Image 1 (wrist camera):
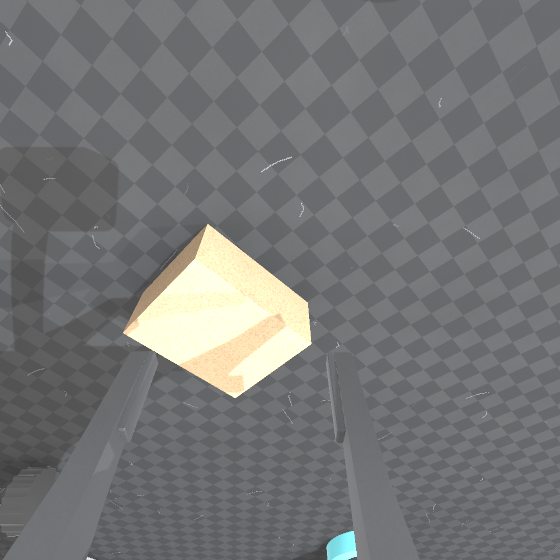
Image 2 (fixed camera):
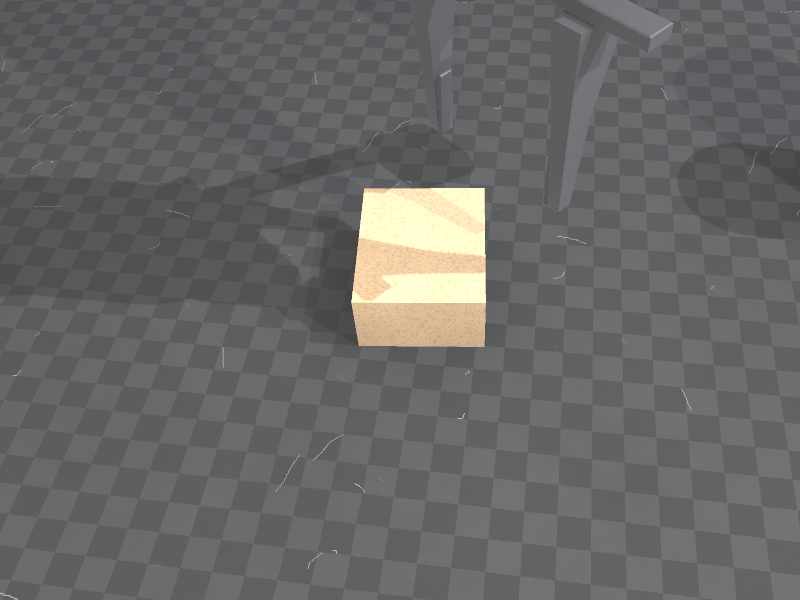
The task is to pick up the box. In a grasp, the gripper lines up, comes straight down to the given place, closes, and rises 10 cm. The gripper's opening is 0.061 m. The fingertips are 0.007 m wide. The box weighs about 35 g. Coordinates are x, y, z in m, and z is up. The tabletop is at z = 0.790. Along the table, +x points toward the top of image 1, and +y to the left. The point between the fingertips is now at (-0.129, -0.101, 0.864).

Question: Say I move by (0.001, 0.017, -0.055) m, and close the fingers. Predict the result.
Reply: It slips out as the fingers close.

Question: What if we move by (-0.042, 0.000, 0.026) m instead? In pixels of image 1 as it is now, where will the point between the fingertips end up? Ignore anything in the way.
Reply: (241, 489)

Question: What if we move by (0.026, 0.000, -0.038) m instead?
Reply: (246, 241)
